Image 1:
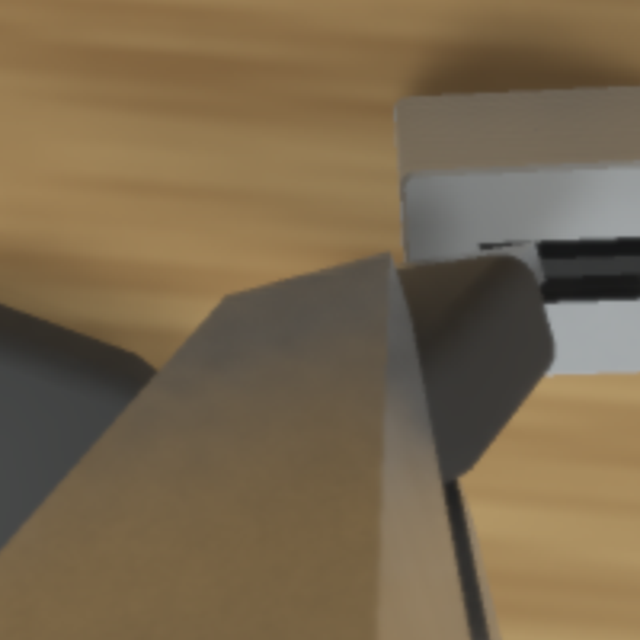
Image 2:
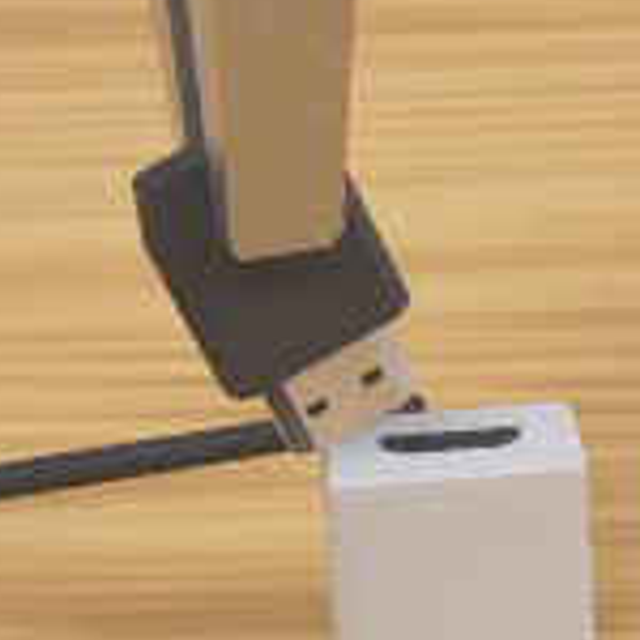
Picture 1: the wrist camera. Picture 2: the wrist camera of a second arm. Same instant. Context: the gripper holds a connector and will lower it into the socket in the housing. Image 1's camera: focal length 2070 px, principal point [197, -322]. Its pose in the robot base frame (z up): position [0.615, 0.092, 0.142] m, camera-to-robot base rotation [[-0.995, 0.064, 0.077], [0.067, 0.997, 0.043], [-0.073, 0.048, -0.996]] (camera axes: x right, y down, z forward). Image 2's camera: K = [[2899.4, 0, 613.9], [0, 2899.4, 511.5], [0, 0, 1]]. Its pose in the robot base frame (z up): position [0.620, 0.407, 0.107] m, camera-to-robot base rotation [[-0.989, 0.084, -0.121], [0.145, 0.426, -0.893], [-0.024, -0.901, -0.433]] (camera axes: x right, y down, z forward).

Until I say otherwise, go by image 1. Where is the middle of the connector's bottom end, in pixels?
[455, 284]
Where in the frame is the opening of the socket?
[577, 270]
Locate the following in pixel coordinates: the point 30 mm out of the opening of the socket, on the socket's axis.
[631, 437]
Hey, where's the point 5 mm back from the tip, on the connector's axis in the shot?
[432, 308]
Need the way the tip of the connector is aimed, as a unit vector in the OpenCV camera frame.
[0.44, -0.07, 0.90]
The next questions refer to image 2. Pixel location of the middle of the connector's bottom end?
[357, 421]
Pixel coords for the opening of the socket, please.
[450, 440]
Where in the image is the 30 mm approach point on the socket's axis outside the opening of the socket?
[435, 152]
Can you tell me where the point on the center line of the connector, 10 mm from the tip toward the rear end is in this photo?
[312, 337]
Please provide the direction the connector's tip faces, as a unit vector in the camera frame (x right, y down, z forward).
[0.39, 0.81, 0.45]
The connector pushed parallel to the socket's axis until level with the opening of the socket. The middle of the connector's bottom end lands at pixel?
[358, 447]
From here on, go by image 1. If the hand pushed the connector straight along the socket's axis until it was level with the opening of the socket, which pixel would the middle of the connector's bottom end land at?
[453, 272]
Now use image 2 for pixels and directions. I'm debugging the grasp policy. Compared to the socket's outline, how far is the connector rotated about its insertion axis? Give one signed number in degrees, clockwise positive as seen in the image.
-13°
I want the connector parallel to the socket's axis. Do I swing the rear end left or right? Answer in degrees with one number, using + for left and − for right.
-22
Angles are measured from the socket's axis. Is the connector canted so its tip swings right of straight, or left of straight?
Right
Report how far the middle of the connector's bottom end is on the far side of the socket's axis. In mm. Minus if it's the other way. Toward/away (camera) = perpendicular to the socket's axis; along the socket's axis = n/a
0
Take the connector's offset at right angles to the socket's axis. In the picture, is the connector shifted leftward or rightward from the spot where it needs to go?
It's shifted leftward.
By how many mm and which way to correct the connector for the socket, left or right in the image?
9 mm right
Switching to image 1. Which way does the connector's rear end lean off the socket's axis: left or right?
left
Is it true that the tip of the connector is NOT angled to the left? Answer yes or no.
yes
